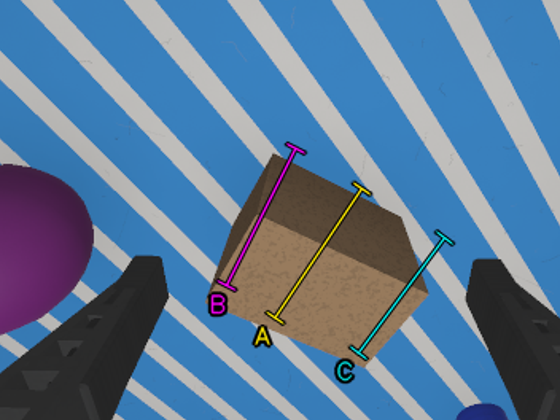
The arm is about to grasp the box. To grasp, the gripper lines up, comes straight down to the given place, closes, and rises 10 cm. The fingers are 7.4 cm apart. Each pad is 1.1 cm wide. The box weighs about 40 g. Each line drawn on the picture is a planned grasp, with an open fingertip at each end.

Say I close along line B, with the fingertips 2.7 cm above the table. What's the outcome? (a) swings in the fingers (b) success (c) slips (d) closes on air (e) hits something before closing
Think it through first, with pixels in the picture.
Open fingertips: [226, 285] and [295, 148]
Way in: clear.
The fingers overlap it by 2.3 cm from their tips.
Width at the pads: 4.5 cm
Once gripped, the pads press on it head-on.
Weight: about 40 g
Center of mass: [316, 254], 3.0 cm horizontally from the middle of where it's gripped
The pads can hold that.
Answer: b
